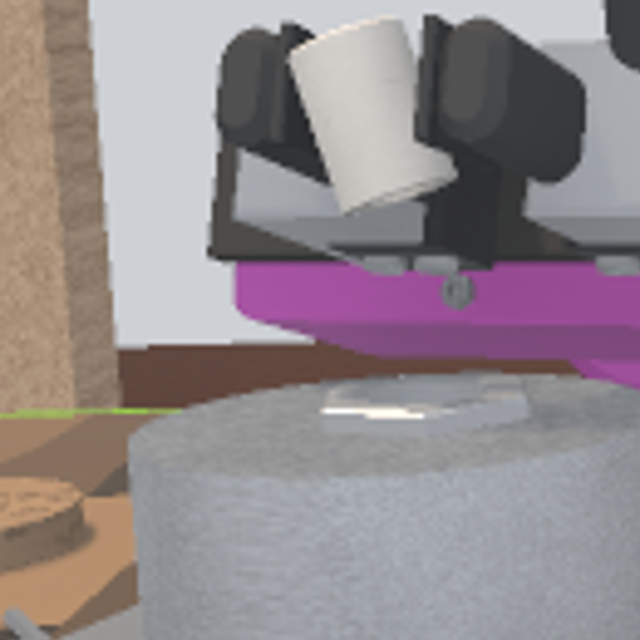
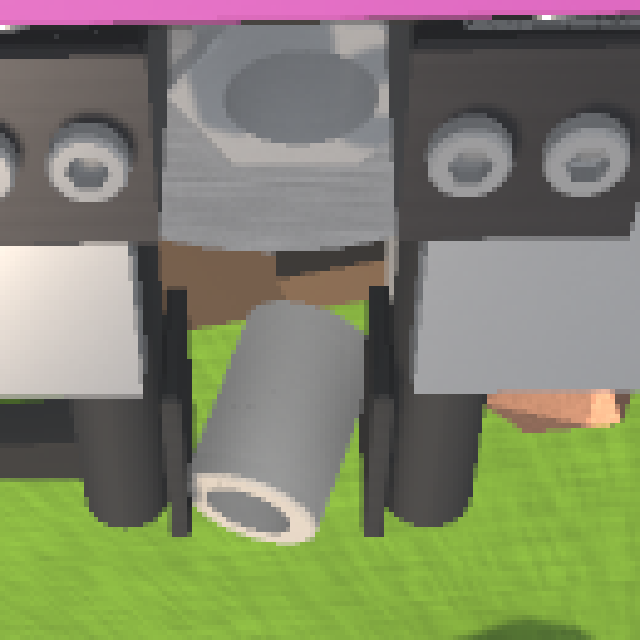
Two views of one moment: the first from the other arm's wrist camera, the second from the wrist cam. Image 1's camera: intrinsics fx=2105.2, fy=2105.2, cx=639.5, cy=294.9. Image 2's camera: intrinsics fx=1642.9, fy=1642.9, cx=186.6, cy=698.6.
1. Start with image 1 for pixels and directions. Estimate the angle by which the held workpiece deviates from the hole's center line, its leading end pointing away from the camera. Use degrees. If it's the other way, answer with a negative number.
-11
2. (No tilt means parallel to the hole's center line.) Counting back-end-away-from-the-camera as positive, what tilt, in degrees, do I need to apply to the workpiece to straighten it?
-11 degrees
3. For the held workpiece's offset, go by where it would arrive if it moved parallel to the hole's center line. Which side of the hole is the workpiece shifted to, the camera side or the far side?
The camera side, 5.1 mm.
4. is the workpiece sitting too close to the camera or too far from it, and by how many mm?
too close to the camera, 5.1 mm
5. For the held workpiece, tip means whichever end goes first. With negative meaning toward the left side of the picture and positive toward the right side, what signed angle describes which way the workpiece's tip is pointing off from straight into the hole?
+16°
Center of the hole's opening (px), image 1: (425, 392)
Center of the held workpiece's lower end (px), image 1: (400, 195)
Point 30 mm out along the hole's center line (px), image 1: (409, 136)
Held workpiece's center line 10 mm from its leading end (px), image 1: (371, 112)
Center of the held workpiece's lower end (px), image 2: (312, 341)
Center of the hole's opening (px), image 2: (301, 99)
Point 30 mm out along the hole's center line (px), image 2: (301, 377)
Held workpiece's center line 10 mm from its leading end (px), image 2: (279, 429)
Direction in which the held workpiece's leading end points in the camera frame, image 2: [0.34, -0.91, 0.25]
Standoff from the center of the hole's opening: 23.7 mm
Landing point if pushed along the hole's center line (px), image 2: (312, 130)
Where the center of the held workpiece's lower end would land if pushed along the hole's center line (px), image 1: (413, 400)
